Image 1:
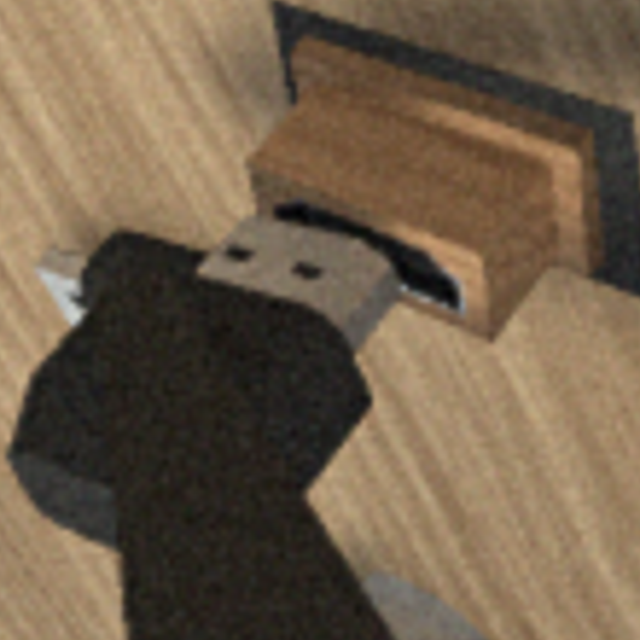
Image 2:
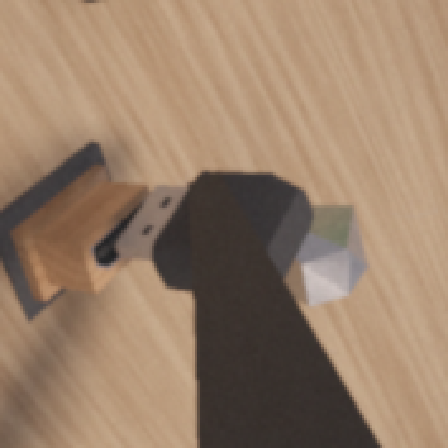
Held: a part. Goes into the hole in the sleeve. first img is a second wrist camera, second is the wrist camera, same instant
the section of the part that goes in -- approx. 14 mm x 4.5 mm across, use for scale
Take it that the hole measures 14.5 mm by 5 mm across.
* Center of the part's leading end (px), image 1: (314, 247)
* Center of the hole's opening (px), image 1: (365, 249)
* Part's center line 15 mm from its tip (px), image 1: (200, 386)
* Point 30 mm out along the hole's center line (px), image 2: (288, 254)
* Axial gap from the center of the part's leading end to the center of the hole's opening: 1.2 mm

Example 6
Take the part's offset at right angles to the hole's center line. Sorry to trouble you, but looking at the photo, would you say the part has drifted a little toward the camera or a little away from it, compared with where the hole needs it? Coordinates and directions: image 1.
away

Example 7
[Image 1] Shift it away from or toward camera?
Toward

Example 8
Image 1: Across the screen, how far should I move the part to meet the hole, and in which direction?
2.8 mm to the right

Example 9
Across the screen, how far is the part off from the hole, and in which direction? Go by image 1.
2.8 mm to the left
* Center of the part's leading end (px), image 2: (140, 224)

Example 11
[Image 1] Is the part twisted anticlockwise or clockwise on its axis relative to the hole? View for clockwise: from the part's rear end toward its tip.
Anticlockwise
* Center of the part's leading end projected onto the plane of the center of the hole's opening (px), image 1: (322, 236)
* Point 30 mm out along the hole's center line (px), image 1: (125, 549)
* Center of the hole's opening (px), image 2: (122, 237)
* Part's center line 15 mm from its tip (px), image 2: (218, 231)

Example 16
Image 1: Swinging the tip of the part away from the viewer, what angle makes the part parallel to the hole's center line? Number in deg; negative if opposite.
0
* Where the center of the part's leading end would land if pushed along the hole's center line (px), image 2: (134, 223)
